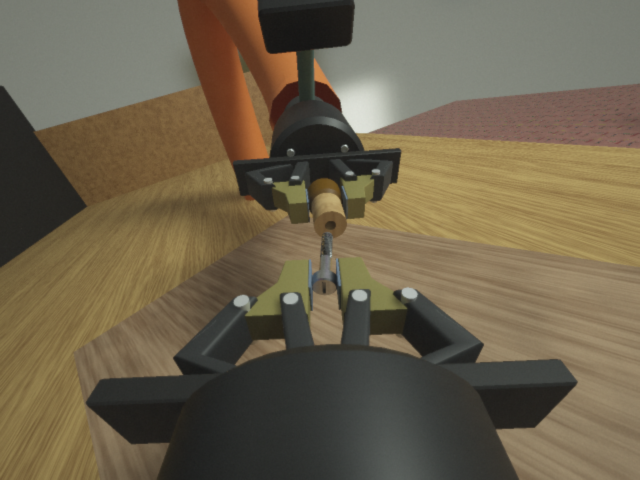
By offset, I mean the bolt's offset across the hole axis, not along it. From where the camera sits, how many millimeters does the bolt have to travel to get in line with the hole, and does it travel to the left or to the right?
2 mm, to the right
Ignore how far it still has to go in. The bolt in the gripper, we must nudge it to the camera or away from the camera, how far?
Away from the camera, 3 mm.
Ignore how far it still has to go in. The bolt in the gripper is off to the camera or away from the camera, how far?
To the camera, 3 mm.
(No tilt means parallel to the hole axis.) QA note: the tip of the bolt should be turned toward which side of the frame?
Left
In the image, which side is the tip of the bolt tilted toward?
Right
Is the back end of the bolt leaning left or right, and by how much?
Left, 9°
